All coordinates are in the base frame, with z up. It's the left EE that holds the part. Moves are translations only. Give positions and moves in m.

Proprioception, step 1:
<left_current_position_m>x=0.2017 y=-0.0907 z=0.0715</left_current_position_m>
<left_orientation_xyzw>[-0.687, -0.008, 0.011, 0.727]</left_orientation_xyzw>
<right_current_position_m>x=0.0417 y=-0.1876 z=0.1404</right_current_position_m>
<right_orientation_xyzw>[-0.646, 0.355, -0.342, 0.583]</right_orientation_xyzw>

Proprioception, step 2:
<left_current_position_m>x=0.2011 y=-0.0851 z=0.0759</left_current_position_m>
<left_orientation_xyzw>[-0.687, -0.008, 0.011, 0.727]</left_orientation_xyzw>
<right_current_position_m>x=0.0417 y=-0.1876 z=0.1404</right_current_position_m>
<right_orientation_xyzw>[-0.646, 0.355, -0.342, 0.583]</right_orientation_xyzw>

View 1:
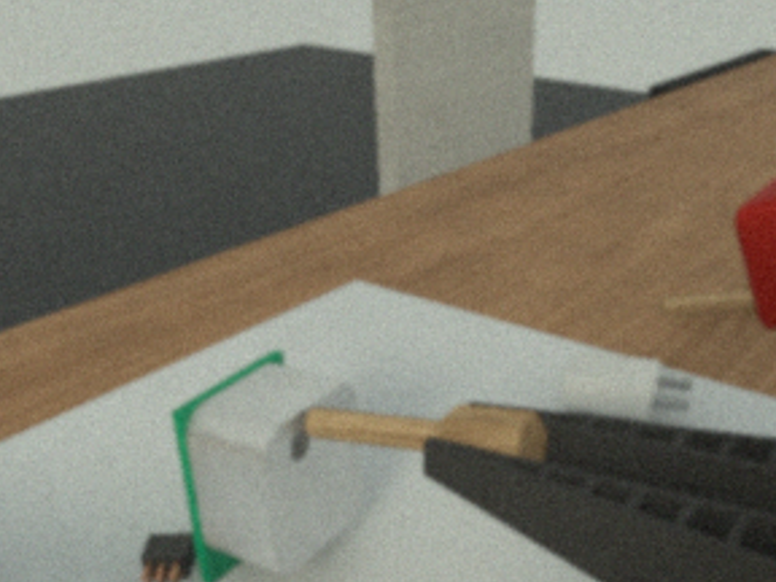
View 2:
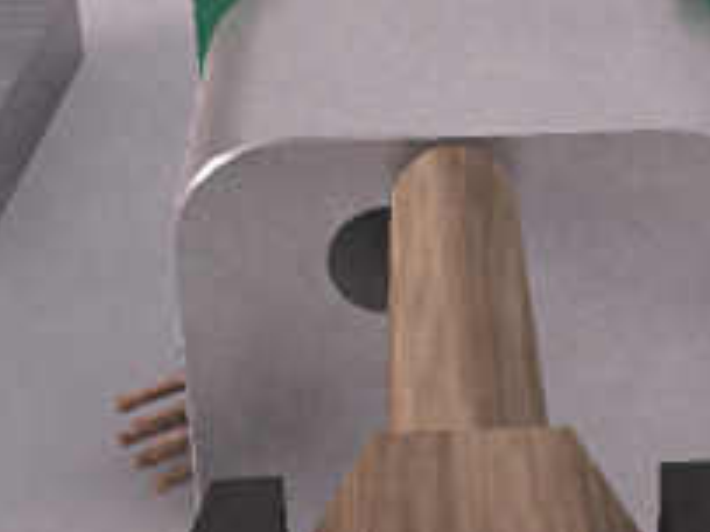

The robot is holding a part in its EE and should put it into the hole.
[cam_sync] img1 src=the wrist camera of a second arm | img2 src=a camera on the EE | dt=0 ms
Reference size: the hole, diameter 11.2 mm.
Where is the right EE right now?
x=0.0417 y=-0.1876 z=0.1404
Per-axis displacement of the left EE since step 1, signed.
x=-0.0006 y=0.0056 z=0.0044
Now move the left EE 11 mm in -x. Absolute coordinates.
x=0.1901 y=-0.0851 z=0.0759
